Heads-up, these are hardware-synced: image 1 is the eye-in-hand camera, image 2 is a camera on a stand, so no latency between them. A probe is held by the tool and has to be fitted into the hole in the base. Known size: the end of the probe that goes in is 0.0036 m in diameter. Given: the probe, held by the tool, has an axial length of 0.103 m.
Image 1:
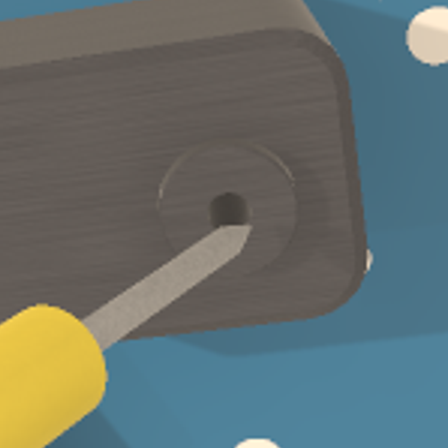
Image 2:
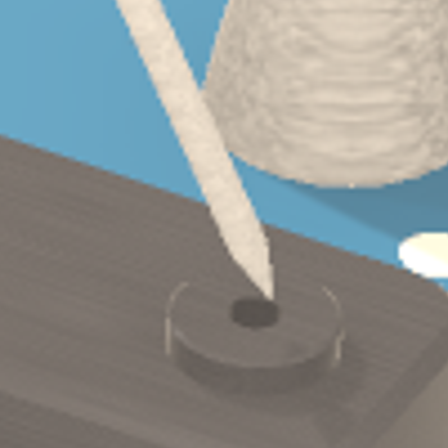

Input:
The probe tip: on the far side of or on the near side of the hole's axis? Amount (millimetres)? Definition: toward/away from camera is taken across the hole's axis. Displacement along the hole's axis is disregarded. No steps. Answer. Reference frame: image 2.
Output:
near side, 2 mm
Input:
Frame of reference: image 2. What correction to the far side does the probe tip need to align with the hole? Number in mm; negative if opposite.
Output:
2
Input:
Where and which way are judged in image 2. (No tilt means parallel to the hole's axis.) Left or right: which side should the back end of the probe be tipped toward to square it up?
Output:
Right
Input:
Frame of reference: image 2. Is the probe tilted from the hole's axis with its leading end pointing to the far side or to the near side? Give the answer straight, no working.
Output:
near side
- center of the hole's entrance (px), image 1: (229,213)
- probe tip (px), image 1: (249,226)
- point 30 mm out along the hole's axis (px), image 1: (245,305)
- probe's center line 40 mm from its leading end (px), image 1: (60,358)
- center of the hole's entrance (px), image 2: (254,312)
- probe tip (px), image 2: (271,298)
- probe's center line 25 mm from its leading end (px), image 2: (165,60)
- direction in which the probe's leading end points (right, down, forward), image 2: [0.39, 0.87, 0.30]
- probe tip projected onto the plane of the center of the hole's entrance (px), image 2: (270,324)
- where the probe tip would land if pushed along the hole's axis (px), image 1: (247,218)
